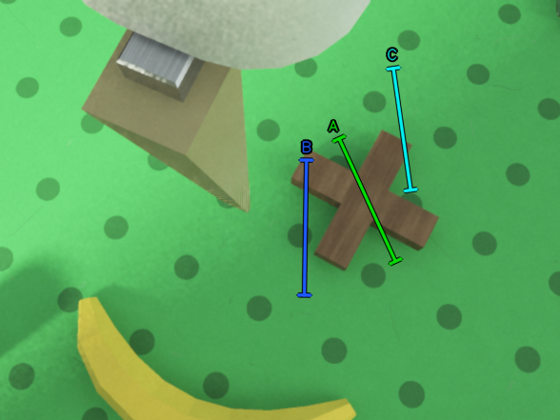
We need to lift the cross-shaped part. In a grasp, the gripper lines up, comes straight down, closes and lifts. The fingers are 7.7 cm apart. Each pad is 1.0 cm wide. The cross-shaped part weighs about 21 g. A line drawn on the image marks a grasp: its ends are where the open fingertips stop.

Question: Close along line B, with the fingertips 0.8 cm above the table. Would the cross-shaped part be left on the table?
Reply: Yes.
